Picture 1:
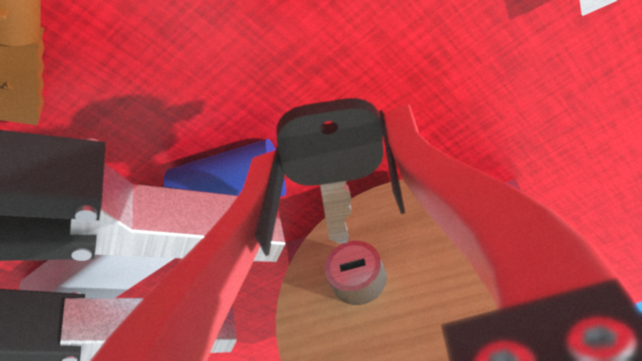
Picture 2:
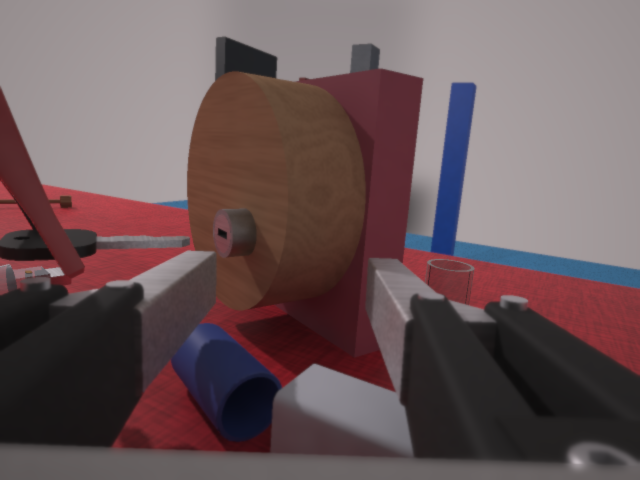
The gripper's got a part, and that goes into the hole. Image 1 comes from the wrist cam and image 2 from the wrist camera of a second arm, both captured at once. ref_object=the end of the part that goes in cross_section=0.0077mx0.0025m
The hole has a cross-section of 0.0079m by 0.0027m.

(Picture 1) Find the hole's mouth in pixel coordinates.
(352, 265)

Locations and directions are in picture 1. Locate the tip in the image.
(342, 239)

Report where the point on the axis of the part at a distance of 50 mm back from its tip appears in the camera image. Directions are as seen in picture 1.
(326, 111)

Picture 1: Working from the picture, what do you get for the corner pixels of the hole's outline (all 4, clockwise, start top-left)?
(339, 264), (364, 258), (366, 265), (340, 272)

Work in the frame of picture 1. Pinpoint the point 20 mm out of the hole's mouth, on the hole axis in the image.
(336, 228)

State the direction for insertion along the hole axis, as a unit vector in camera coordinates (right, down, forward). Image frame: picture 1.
[0.26, 0.61, 0.75]

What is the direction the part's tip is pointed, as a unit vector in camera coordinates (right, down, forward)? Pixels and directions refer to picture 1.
[0.10, 0.63, 0.77]

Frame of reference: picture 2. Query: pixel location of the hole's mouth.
(222, 233)

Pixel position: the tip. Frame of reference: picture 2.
(189, 240)

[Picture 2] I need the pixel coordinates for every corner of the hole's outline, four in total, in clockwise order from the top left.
(218, 227), (227, 232), (226, 239), (217, 235)

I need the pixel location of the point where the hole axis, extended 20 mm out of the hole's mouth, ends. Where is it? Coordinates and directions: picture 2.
(164, 237)

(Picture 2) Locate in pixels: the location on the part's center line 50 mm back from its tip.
(8, 244)

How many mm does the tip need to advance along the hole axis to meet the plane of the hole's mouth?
11.7 mm

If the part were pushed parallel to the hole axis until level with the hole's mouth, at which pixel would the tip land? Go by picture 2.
(222, 238)

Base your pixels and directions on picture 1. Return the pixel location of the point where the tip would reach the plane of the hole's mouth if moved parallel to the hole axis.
(351, 260)

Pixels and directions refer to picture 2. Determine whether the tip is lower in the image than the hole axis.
Yes

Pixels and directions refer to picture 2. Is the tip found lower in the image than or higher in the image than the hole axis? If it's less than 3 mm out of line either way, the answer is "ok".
ok

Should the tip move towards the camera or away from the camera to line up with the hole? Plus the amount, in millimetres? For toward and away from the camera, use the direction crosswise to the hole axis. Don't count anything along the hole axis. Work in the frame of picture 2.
Towards, 0.5 mm

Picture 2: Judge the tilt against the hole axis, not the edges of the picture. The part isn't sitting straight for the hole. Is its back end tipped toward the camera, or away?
Away

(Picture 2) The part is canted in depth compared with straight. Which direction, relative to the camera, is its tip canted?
Toward the camera

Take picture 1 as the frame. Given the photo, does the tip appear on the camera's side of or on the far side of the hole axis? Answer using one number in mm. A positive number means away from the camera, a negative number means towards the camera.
1.7

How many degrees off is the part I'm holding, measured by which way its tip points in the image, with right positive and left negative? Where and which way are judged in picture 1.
-9°

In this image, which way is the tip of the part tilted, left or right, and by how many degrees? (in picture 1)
Left, 9 degrees
